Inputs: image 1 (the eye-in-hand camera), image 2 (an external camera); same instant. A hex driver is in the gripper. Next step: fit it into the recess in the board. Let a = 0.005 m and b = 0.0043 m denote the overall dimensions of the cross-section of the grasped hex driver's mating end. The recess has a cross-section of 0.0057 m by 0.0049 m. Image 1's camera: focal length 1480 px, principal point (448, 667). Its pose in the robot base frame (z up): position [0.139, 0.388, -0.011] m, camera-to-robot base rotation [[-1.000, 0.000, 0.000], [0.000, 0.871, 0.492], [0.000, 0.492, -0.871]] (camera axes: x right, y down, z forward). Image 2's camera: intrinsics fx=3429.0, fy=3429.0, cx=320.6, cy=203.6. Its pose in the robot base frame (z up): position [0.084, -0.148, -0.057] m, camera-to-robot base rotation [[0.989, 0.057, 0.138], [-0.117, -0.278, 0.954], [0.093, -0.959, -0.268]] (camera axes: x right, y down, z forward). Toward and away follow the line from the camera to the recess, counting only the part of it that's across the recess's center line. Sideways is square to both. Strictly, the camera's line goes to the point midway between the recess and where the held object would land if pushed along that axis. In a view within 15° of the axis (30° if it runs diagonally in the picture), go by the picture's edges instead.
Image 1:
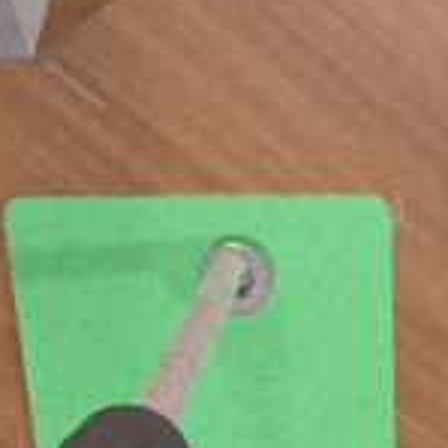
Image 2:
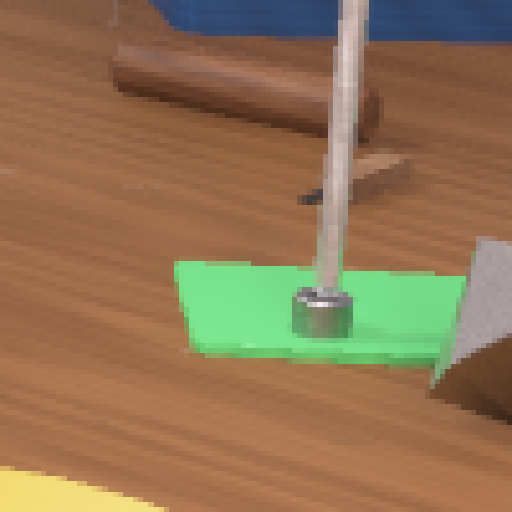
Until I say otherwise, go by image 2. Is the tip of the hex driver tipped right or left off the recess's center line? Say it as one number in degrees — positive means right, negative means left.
0
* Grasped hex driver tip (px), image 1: (230, 265)

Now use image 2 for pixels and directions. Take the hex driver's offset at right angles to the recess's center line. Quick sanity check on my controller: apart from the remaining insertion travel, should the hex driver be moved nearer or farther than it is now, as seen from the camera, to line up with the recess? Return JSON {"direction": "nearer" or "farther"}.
{"direction": "farther"}

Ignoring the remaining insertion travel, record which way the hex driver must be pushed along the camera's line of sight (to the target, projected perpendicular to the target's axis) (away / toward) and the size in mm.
Away, 3 mm
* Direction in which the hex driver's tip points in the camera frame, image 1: [0.00, -0.49, 0.87]
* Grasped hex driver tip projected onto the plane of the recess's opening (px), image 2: (325, 300)
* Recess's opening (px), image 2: (324, 295)
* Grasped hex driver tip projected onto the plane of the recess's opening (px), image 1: (232, 260)
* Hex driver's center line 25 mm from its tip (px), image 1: (207, 311)
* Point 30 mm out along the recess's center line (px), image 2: (339, 138)
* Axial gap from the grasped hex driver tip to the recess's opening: 3 mm

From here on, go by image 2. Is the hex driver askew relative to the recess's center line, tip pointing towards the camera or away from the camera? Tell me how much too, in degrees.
0°
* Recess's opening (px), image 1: (233, 281)
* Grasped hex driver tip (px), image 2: (327, 285)

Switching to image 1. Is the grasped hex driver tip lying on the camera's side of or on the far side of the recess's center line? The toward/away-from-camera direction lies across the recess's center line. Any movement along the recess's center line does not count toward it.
Camera's side

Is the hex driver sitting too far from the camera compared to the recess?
No
